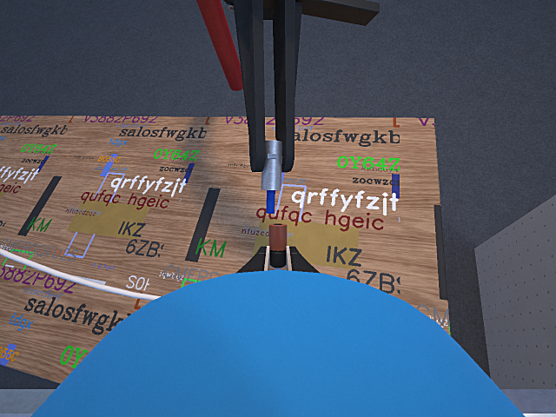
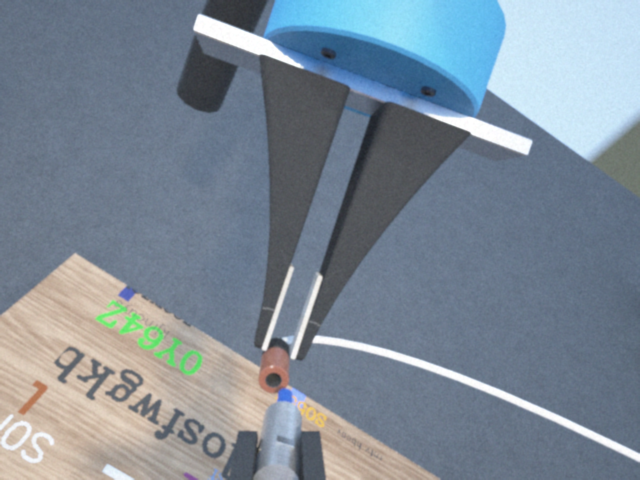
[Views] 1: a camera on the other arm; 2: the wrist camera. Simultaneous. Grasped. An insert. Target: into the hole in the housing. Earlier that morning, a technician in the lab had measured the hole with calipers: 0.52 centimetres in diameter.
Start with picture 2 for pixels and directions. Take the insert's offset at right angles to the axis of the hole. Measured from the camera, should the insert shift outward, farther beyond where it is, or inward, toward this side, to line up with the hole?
Inward

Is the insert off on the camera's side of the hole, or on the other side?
the other side

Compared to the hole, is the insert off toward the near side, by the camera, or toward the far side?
Toward the far side, 1.3 mm.

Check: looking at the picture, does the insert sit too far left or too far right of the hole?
Too far right

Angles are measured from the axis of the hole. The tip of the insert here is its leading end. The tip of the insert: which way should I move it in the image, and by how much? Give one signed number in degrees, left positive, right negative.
2°

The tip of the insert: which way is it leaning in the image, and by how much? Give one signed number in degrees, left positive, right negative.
-2°
